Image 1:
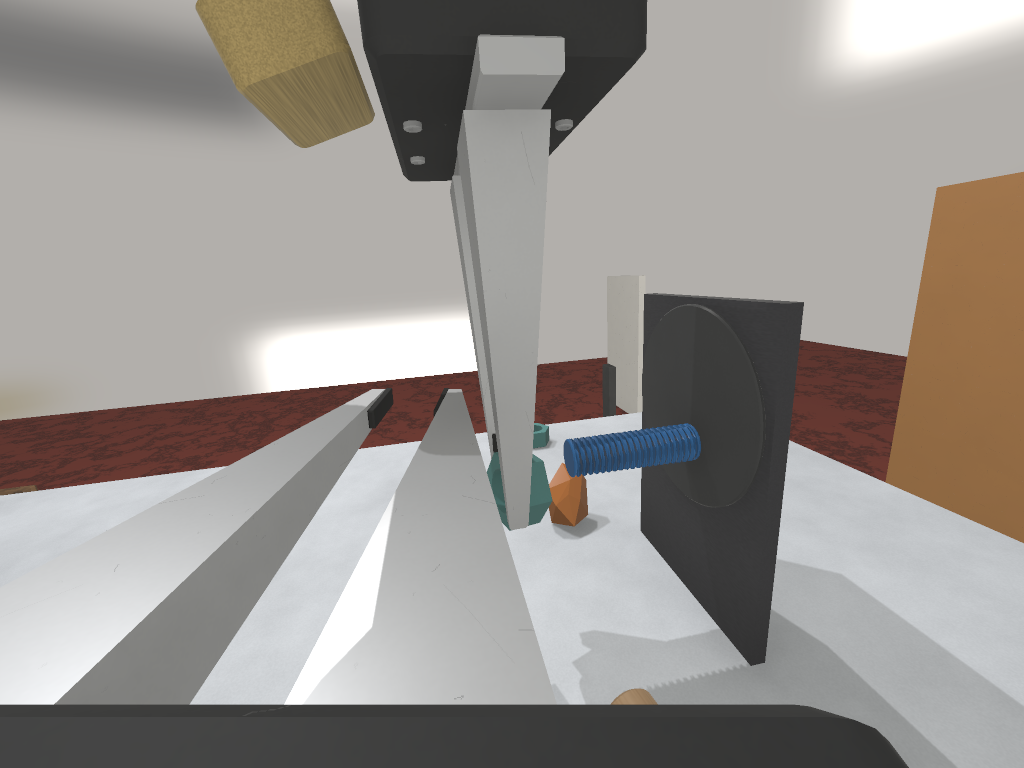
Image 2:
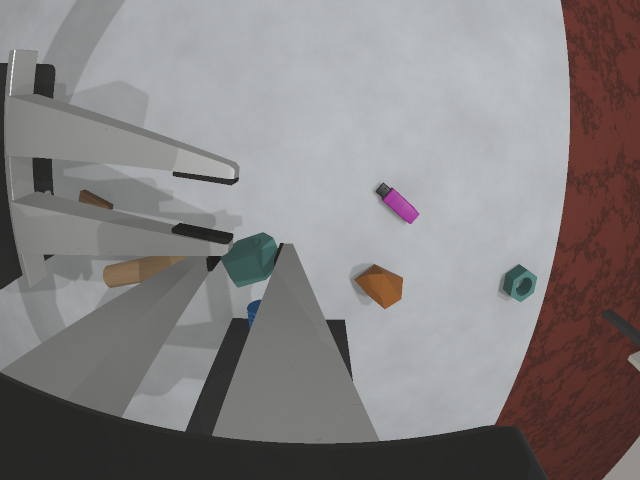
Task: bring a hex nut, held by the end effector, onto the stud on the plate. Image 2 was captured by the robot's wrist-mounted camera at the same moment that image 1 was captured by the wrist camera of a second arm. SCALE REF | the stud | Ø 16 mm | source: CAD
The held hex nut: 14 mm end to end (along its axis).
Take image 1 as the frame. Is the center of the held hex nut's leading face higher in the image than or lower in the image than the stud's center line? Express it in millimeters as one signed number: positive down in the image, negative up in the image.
8.1
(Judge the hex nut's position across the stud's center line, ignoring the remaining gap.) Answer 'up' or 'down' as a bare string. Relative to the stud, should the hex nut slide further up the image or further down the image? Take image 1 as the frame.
up
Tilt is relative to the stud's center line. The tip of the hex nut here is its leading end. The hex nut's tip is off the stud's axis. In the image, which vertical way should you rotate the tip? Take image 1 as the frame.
Down
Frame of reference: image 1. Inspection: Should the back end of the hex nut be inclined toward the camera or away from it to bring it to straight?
The back end should be inclined 19° away from the camera.
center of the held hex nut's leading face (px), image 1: (532,484)
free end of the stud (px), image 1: (568,458)
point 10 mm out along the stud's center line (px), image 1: (544,461)
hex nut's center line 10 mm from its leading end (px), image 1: (510,489)
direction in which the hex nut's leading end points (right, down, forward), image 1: [0.88, -0.08, 0.47]
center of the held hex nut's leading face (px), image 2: (256,270)
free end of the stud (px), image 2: (262,306)
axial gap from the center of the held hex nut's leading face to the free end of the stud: 16.1 mm
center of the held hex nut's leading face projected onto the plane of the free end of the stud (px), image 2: (258,298)
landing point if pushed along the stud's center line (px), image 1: (571,478)
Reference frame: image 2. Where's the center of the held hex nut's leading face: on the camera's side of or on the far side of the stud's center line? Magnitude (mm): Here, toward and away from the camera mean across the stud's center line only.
far side, 8.0 mm
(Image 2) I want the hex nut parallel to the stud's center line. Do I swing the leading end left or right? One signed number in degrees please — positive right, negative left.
-19
